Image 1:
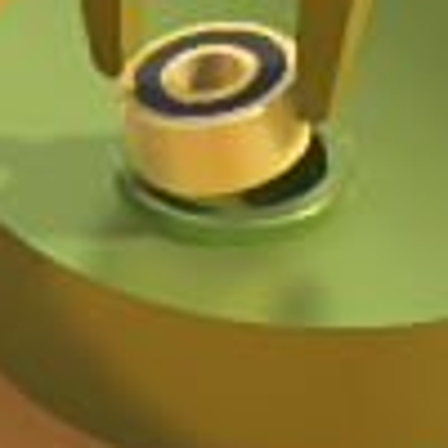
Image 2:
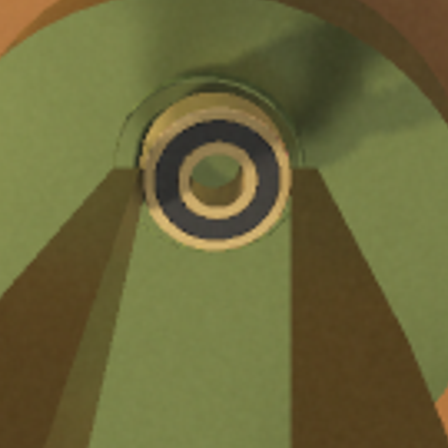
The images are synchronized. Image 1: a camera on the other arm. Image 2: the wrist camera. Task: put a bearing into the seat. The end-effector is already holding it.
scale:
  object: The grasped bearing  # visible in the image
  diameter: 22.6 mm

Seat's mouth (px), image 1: [234, 152]
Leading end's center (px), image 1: [219, 140]
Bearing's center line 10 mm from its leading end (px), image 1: [208, 72]
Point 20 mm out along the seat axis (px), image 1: [243, 11]
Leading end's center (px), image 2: [213, 161]
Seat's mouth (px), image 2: [208, 169]
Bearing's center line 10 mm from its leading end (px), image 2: [217, 181]
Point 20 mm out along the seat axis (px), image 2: [194, 220]
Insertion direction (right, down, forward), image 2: [0.04, -0.40, 0.92]
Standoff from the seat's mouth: 2.8 mm
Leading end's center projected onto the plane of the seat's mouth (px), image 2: [215, 155]
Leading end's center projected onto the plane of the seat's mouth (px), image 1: [218, 159]
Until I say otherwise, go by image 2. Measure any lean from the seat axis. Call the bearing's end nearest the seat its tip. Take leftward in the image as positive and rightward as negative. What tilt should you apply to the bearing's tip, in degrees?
-8°
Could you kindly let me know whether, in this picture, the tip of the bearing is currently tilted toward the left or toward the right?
The tip is tilted toward the left.
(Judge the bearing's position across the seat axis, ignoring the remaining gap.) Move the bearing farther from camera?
Yes
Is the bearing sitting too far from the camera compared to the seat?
No
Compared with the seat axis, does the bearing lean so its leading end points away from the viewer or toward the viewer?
Away
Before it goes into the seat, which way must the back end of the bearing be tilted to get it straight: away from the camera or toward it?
The back end must be tilted 7° away from the camera.
